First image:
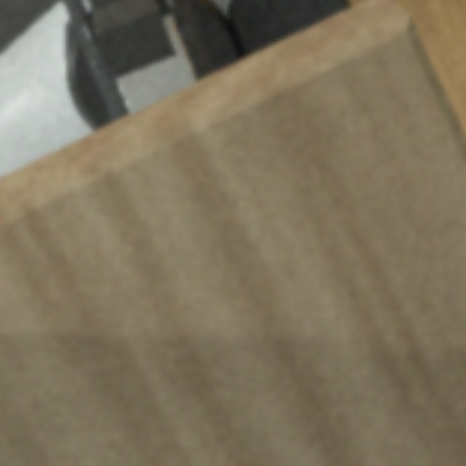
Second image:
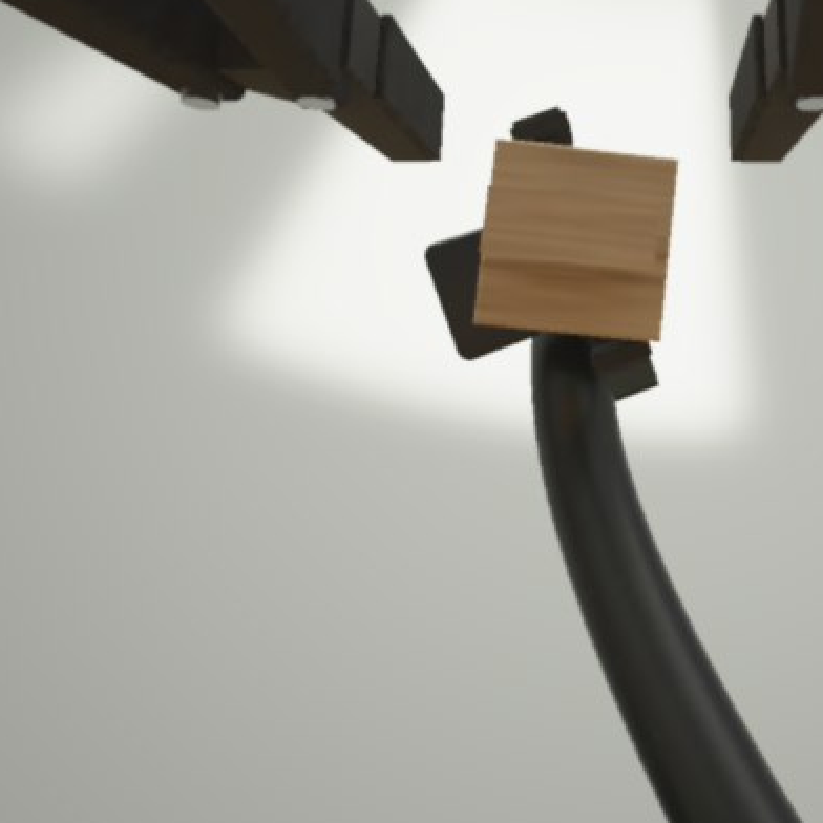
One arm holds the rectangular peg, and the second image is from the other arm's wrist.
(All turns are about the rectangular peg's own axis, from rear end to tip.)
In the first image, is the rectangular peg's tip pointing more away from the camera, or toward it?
away
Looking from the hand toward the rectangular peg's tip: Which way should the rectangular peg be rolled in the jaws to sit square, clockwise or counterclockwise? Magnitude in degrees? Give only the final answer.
25.9° clockwise
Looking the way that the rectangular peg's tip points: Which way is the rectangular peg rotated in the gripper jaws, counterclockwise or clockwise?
counterclockwise
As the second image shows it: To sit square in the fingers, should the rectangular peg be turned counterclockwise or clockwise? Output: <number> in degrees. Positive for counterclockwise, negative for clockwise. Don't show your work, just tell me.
+25.9
